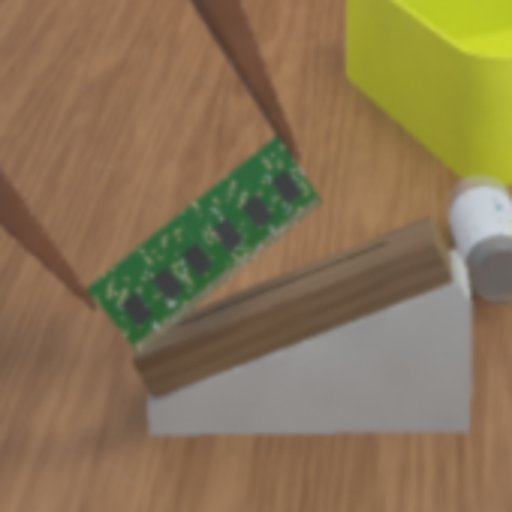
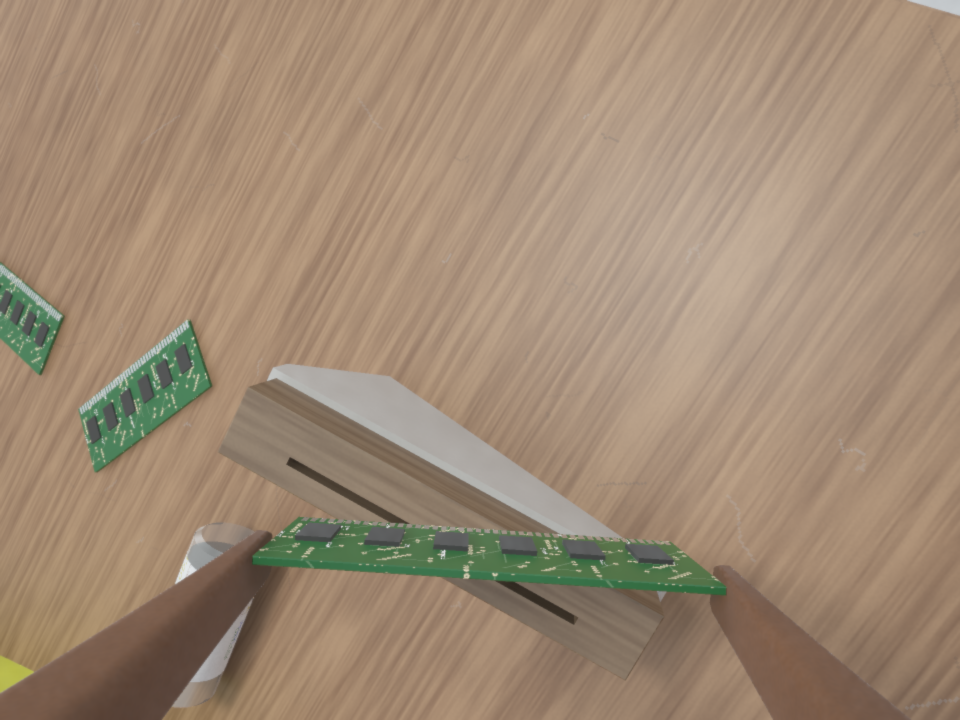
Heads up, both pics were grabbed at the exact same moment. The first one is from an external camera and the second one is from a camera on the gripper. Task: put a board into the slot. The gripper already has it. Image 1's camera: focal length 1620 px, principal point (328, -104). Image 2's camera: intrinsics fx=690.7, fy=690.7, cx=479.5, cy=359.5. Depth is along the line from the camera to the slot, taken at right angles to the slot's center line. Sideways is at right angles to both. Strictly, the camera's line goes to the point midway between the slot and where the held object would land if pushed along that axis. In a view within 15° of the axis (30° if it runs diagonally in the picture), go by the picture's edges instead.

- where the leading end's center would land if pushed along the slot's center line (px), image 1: (254, 318)
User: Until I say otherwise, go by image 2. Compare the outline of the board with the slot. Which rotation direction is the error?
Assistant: Counterclockwise
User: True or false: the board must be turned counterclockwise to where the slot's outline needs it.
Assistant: False
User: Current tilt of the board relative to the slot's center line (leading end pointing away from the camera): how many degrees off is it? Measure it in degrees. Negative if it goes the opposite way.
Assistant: +10
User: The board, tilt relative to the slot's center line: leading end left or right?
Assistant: left
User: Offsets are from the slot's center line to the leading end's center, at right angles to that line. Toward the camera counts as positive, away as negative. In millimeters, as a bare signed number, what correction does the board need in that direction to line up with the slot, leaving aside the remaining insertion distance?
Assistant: -16.2
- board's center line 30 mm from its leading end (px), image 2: (489, 567)
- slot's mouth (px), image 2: (430, 539)
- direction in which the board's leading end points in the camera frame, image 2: [-0.02, 0.02, 1.00]
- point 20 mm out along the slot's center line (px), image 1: (259, 242)
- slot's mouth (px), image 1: (281, 284)
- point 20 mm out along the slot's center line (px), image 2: (413, 569)
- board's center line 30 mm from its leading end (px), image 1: (190, 221)
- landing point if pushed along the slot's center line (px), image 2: (494, 505)
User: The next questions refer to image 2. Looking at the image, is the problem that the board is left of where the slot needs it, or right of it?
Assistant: It's right of it.
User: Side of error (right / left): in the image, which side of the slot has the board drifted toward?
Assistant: Right
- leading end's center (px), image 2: (485, 532)
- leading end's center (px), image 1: (231, 275)
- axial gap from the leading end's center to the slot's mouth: 20.0 mm
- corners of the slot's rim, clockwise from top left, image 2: (294, 459), (574, 615), (569, 622), (290, 466)
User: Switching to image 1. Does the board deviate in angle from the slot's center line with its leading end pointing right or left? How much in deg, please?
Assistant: right, 7°
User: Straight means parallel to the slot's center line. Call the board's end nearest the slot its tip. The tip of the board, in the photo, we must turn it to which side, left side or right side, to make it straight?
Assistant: left
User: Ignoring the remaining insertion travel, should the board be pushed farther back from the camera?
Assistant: Yes.
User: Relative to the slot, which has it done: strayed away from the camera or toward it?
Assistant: toward
